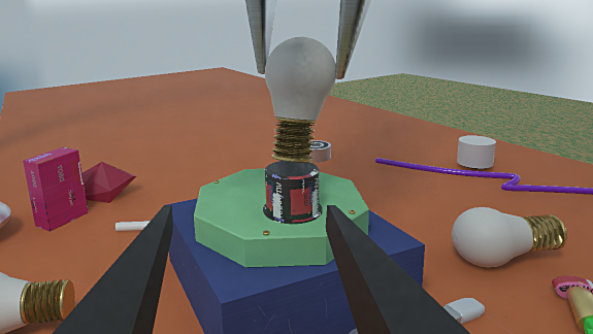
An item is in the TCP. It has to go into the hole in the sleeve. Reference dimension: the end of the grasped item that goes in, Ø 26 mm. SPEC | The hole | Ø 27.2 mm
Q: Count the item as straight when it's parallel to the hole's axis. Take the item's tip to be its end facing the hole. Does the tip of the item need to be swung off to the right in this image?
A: Yes.
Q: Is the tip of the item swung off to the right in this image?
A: No.
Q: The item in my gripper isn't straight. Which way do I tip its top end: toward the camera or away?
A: Toward the camera.
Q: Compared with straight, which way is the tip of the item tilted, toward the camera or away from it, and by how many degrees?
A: Toward the camera, 12.4°
